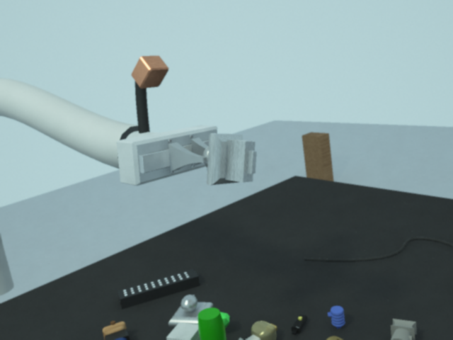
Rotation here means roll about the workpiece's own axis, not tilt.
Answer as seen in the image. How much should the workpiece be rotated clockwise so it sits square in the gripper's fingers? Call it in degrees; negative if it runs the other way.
-9
